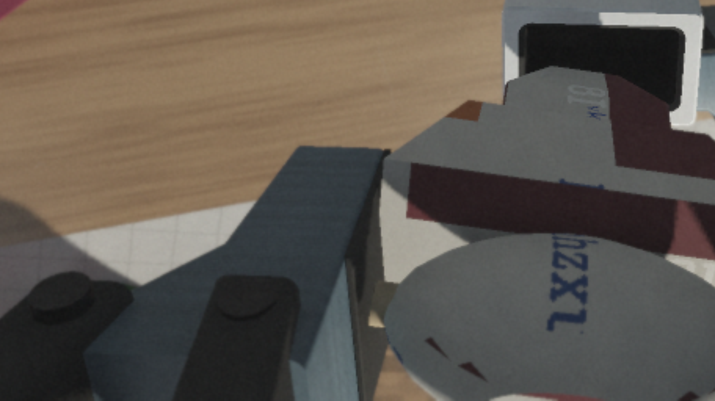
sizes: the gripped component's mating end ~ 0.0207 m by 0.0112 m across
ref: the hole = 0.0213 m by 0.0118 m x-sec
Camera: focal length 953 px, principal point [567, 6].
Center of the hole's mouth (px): [600, 68]
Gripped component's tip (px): [582, 87]
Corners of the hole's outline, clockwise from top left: [524, 28], [680, 32], [675, 107], [524, 103]
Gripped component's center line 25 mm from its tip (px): [579, 194]
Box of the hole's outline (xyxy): [524, 28, 680, 107]
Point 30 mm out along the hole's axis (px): [602, 196]
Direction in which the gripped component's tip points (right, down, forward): [0.03, -0.41, 0.91]
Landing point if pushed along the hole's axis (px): [582, 82]
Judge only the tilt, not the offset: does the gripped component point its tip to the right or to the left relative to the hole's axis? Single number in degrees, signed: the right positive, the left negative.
0
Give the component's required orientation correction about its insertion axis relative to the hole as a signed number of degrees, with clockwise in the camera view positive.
-8°
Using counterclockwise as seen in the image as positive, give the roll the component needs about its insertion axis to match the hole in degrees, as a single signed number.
8
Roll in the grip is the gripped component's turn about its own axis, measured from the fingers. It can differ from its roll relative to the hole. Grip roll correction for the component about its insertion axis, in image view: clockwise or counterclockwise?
counterclockwise
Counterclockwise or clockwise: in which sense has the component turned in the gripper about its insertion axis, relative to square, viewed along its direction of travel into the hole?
Clockwise
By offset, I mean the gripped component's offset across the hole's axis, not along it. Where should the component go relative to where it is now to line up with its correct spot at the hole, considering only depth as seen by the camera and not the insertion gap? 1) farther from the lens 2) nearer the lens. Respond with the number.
2
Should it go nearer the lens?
Yes
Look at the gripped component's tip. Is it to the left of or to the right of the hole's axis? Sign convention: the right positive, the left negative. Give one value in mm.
-3
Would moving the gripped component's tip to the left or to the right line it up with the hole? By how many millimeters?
Right, 3 mm
